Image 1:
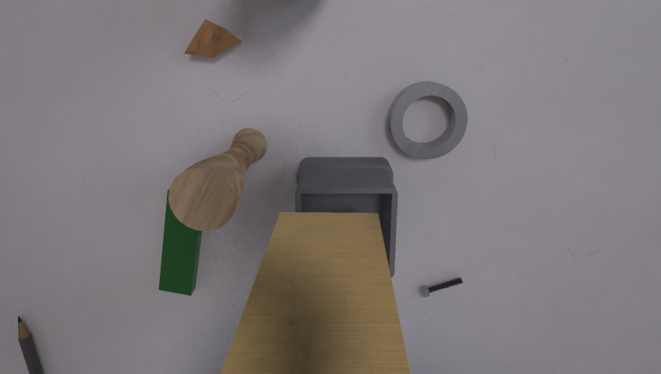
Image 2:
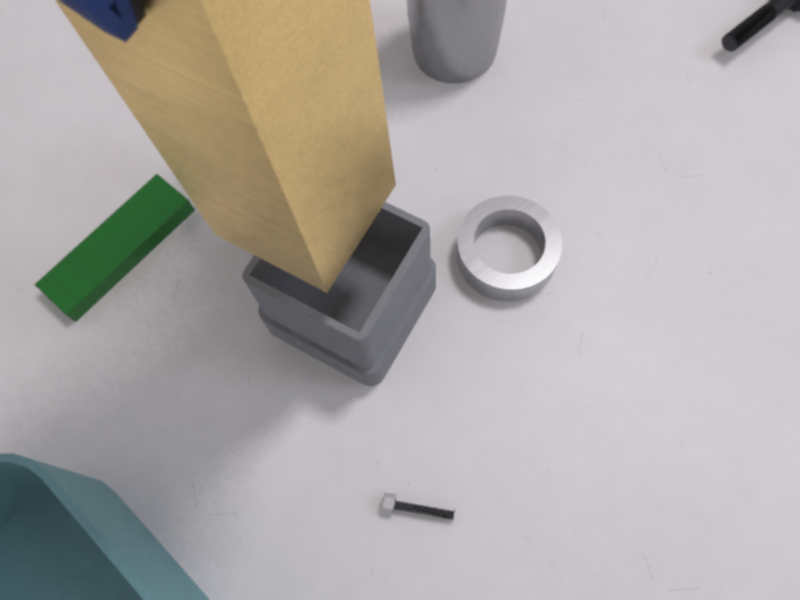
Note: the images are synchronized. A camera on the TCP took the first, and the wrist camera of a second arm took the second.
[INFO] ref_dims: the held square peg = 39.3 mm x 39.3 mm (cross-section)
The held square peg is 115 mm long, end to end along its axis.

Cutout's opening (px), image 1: [346, 235]
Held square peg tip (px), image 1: [329, 256]
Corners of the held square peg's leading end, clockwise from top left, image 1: [280, 211], [378, 213], [374, 297], [283, 296]
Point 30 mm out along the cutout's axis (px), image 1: [348, 266]
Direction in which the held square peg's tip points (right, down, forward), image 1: [0.03, -0.32, 0.95]
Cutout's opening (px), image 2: [336, 251]
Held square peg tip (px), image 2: [305, 209]
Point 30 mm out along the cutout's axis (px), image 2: [323, 206]
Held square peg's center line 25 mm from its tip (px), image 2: [288, 164]
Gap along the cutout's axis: 21.1 mm
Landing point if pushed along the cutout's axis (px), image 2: [316, 240]
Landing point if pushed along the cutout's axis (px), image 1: [329, 235]

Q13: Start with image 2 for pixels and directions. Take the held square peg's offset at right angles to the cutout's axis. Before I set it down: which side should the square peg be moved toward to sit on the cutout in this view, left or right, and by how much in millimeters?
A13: Right, 5.1 millimeters

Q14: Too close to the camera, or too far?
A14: Too far.

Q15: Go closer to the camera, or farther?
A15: Closer.

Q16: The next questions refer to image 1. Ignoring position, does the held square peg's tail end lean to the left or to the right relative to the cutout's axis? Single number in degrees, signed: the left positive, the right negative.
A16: 1.1
